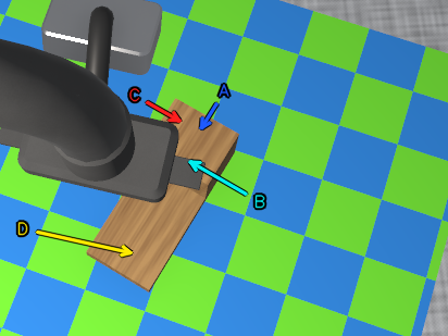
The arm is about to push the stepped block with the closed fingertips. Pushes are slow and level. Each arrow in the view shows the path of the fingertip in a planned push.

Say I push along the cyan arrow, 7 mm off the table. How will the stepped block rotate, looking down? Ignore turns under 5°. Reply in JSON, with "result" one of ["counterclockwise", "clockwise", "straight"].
{"result": "counterclockwise"}
